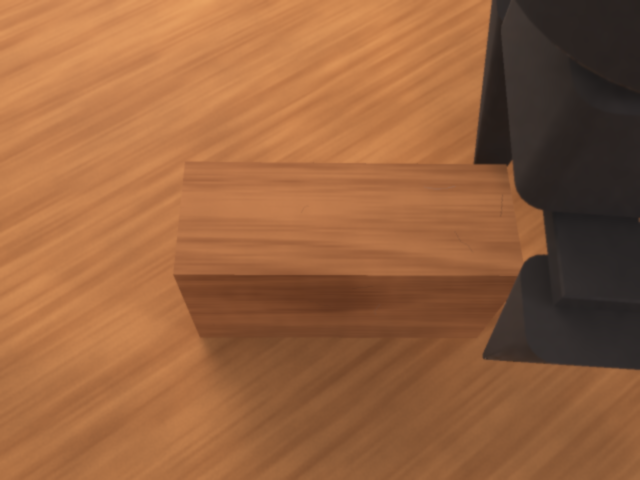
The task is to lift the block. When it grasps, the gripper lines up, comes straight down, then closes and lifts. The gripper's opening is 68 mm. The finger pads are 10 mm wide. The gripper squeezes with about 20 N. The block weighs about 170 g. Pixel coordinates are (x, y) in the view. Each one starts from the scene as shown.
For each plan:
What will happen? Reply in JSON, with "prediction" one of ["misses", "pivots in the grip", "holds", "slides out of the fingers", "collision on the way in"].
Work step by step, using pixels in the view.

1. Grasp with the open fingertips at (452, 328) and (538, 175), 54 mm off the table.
Way in: clear.
The fingers overlap it by 7 mm from their tips.
They meet a corner or a slope.
That's too steep for friction to hold.
Answer: {"prediction": "slides out of the fingers"}

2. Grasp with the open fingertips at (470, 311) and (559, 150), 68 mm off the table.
Way in: clear.
Between the pads: nothing. They close 7 mm short of it.
Answer: {"prediction": "misses"}

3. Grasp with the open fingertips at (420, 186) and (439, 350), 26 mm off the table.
Way in: clear.
The fingers overlap it by 35 mm from their tips.
Width at the pads: 41 mm
Once gripped, the pads press on it head-on.
Weight: about 170 g
Center of mass: (343, 256), 33 mm horizontally from the middle of where it's gripped
The pads can hold that.
Answer: {"prediction": "holds"}

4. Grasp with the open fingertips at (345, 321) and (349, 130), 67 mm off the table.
Way in: clear.
Between the pads: nothing. They close 7 mm short of it.
Answer: {"prediction": "misses"}

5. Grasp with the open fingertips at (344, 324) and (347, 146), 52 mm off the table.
Way in: clear.
The fingers overlap it by 8 mm from their tips.
Width at the pads: 41 mm
Once gripped, the pads press on it head-on.
Weight: about 170 g
Center of mass: (343, 256), 1 mm horizontally from the middle of where it's gripped
The pads can hold that.
Answer: {"prediction": "holds"}

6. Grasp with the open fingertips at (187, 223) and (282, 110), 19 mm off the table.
Way in: a finger hits the block at (183, 175).
Answer: {"prediction": "collision on the way in"}

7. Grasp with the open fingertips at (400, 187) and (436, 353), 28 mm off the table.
Way in: clear.
The fingers overlap it by 33 mm from their tips.
Width at the pads: 43 mm
Once gripped, the pads press on it about 5° from head-on.
Weight: about 170 g
Center of mass: (343, 256), 27 mm horizontally from the middle of where it's gripped
The pads can hold that.
Answer: {"prediction": "holds"}

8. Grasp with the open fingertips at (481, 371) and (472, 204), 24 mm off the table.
Way in: clear.
The fingers overlap it by 37 mm from their tips.
Width at the pads: 41 mm
Once gripped, the pads press on it head-on.
Weight: about 170 g
Center of mass: (343, 256), 53 mm horizontally from the middle of where it's gripped
The pads can hold that.
Answer: {"prediction": "holds"}
